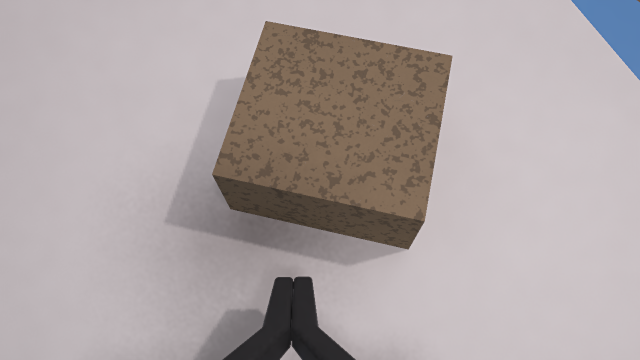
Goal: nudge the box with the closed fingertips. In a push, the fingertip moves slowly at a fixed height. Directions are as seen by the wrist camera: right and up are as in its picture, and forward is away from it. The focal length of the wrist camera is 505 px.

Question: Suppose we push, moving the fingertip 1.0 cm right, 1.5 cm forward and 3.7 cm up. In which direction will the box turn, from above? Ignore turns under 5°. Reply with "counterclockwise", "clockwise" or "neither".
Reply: neither

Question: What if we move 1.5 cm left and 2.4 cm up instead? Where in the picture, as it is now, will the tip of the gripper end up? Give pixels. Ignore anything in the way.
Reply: [246, 215]
